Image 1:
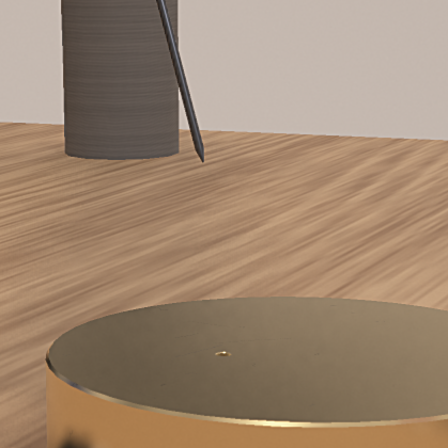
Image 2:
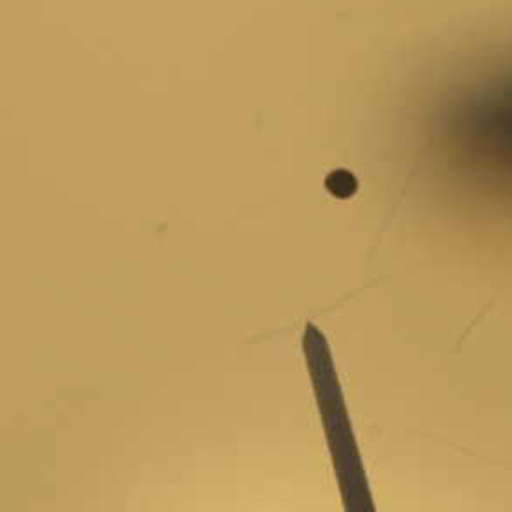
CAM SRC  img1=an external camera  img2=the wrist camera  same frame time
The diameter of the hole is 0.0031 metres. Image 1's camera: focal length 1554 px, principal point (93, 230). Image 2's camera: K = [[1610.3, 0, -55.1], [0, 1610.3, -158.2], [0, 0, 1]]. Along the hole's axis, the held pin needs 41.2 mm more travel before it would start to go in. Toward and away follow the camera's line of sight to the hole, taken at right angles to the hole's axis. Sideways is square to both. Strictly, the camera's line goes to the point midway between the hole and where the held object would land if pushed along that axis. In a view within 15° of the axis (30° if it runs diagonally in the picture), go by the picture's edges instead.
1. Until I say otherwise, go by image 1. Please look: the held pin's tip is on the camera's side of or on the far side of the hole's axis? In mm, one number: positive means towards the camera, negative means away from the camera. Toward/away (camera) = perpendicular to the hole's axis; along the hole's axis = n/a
-1.0
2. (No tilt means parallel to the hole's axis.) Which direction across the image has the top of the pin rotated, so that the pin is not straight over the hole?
Left
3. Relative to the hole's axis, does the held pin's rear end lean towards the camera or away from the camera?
Away
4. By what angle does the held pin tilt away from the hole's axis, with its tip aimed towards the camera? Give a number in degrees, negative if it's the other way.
+14.9
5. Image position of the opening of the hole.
(223, 354)
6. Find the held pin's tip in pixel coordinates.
(203, 162)
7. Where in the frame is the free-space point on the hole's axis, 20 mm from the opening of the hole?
(223, 262)
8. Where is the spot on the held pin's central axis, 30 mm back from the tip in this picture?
(167, 27)
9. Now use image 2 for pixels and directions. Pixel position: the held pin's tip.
(308, 322)
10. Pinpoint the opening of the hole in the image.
(341, 184)
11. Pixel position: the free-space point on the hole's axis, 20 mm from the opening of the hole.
(303, 241)
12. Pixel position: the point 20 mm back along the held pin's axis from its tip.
(352, 480)
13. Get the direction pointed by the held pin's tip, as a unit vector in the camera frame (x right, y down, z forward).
[0.08, -0.22, 0.97]
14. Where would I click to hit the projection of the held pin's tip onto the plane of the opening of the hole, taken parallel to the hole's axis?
(386, 185)
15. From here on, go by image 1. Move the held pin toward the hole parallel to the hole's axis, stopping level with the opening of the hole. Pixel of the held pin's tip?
(203, 352)
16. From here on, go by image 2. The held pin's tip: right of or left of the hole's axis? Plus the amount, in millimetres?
Right, 3.7 mm
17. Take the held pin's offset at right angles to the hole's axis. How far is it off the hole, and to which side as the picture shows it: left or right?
3.7 mm to the right
